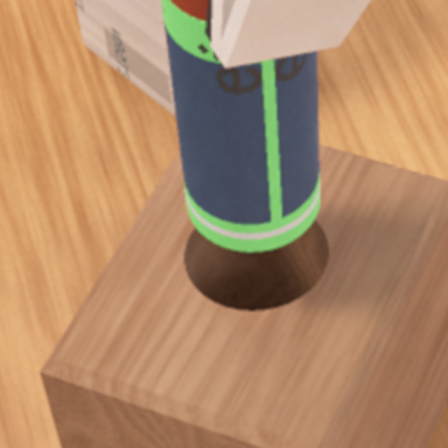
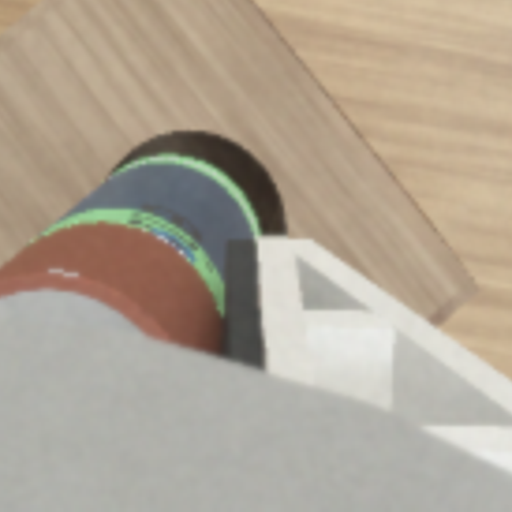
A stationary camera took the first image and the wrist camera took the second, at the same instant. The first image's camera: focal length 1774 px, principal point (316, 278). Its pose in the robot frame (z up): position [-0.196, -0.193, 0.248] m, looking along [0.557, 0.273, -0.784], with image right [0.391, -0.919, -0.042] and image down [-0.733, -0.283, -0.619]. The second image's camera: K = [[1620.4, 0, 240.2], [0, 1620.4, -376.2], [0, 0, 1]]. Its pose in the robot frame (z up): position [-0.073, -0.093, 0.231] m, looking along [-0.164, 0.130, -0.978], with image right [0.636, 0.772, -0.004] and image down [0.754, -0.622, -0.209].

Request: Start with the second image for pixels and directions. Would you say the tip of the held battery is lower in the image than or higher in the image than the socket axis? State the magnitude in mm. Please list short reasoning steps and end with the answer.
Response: Tip at (168, 253), socket at (188, 232)
Gap along the axis ≈ 13.5 mm
Pushed straight in, it lands at (174, 231)
Its miss has a component of 1.2 px up in the image
Scale that way ≈ 10.05 px/mm
Offset = 1.2 / 10.05 = 0.1 mm
Final answer: Higher, 0.1 mm
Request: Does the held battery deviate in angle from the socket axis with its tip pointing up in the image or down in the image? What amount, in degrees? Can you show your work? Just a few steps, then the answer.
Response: Tip at (168, 253)
30 mm back along its center line: (126, 317)
If it were straight, that would be at (150, 318)
The difference has a component of 1.2 px up in the image
At about 13.53 px/mm, that's 1.2 / 13.53 = 0.1 mm
Its rear end leans asin(0.1 / 30) = 0° that way
Final answer: 0°
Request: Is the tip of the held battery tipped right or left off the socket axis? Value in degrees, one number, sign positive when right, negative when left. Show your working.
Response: Tip at (168, 253)
30 mm back along its center line: (126, 317)
If it were straight, that would be at (150, 318)
The difference has a component of 24.4 px left
At about 12.67 px/mm, that's 24.4 / 12.67 = 1.9 mm
Its rear end leans asin(1.9 / 30) = 4° that way, so its tip points right
Final answer: 4
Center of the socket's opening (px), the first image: (256, 253)
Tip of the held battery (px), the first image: (253, 199)
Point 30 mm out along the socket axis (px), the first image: (240, 107)
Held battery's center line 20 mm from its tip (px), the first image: (246, 103)
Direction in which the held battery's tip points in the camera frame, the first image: [0.02, 0.57, 0.82]
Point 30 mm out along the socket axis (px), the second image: (176, 287)
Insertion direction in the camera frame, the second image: [0.00, 0.21, 0.98]
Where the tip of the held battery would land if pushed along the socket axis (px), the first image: (260, 260)
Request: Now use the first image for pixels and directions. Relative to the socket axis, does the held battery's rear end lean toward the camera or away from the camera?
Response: Toward
